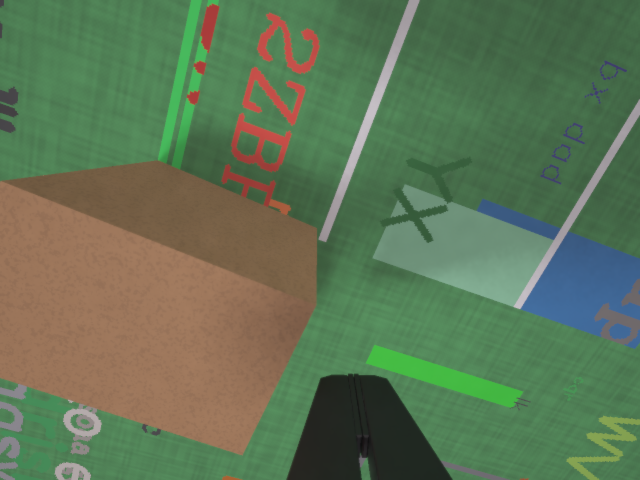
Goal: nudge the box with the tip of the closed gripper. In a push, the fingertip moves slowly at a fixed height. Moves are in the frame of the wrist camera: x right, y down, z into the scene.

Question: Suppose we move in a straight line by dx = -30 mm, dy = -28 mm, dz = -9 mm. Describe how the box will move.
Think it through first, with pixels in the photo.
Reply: The push goes from [352, 382] to [228, 280].
In the photo, it goes mostly left.
The center of mass is at [192, 279]. Projected to the push's height, it's at [160, 314].
The push's line passes above the center of mass.
Pushing left, above the center of mass, turns it counterclockwise.
Answer: It slides, and turns counterclockwise by about 25° (seen from above).

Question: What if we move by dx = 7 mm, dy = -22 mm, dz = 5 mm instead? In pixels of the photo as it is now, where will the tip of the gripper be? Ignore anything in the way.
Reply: [375, 296]

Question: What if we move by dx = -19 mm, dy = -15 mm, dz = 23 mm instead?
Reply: [288, 305]
